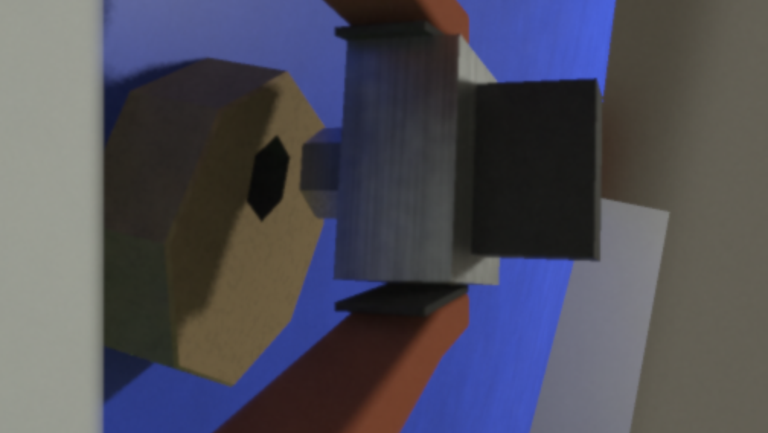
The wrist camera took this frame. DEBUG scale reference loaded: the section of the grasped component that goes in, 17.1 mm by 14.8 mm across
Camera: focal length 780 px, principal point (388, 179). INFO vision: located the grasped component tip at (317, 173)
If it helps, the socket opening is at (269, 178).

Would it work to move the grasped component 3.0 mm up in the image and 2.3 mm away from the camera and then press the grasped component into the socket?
No. That move goes the wrong way. Tilt the grasped component's back end 11.1° down in the image and 2.5° away from the camera, pivoting on its tip. Roll it 8.2° counterclockwise, as seen from its back end. Shift the grasped component 3.0 mm down in the image and 2.3 mm away from the camera. Then slide it straight in.
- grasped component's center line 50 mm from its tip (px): (592, 172)
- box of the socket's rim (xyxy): [247, 136, 289, 220]
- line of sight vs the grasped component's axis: 65.0°
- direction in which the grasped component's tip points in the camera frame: [-0.94, 0.00, 0.34]
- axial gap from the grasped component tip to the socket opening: 10.5 mm
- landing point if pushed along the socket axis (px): (267, 162)
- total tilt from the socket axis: 11.4°
